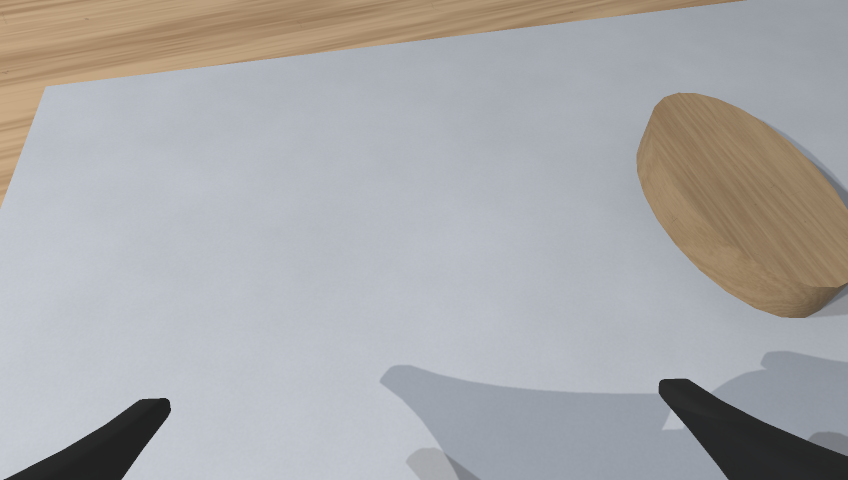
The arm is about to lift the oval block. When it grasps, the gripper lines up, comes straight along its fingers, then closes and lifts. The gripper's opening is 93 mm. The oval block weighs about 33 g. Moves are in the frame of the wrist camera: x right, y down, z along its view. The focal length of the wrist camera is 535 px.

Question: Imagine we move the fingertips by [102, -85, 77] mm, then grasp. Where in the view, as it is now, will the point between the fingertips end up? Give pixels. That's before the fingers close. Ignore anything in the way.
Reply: [725, 75]

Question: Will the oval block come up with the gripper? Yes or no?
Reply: No

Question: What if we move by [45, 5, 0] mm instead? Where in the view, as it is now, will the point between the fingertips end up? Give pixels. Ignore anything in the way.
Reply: [654, 424]

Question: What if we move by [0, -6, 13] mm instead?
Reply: [417, 352]

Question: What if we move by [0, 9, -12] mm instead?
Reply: [416, 474]

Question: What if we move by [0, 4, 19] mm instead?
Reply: [419, 390]

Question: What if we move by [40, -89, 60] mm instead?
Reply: [552, 44]

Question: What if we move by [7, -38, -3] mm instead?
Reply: [456, 193]
